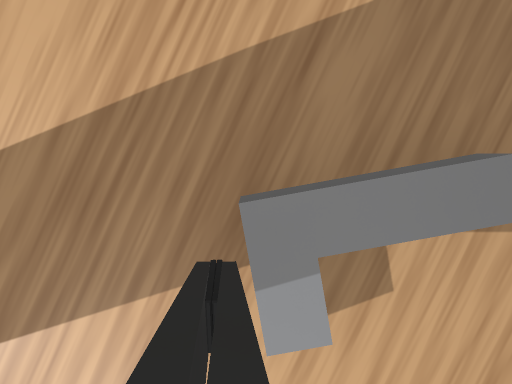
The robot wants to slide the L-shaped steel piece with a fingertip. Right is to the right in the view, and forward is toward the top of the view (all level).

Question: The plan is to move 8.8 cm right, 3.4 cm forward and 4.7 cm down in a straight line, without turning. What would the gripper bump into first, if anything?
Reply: The L-shaped steel piece
